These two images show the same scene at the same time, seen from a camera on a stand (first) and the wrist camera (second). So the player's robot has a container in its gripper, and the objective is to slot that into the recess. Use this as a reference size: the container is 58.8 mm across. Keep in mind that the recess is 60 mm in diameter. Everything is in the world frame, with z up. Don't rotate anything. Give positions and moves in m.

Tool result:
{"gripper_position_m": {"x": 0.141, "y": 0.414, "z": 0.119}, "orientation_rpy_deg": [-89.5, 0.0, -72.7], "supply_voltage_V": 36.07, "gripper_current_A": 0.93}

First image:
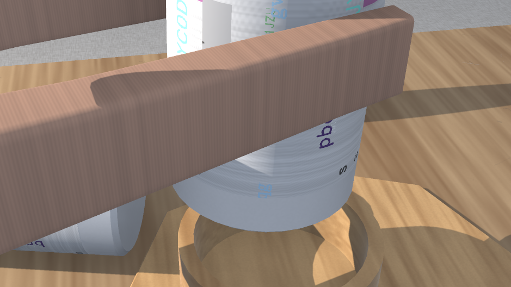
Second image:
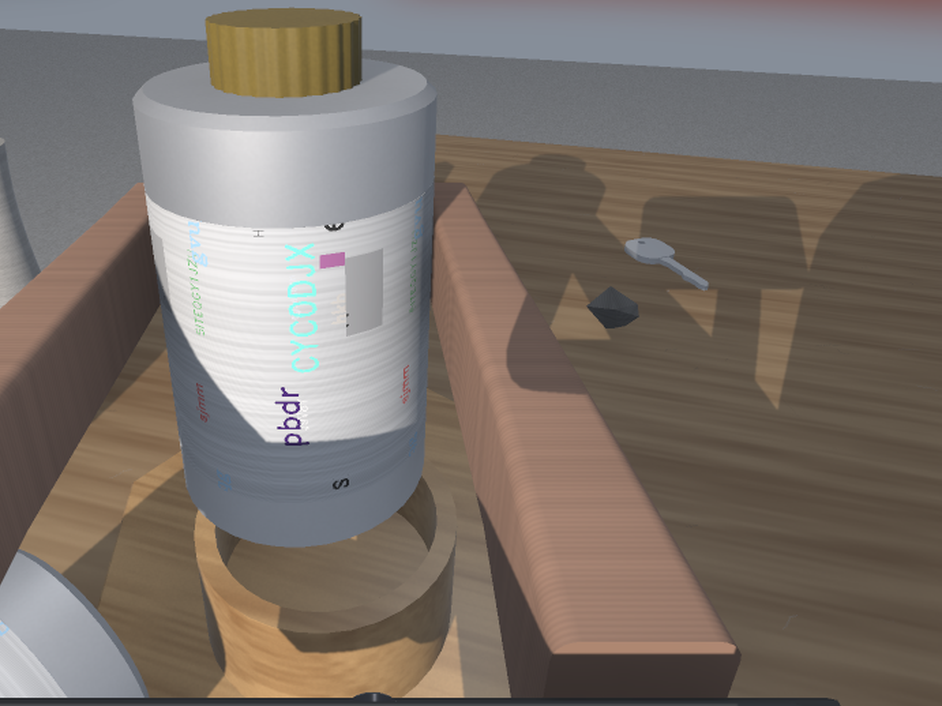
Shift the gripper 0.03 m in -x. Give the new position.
{"x": 0.111, "y": 0.414, "z": 0.119}
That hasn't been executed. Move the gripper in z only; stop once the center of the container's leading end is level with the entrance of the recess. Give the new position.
{"x": 0.141, "y": 0.414, "z": 0.094}
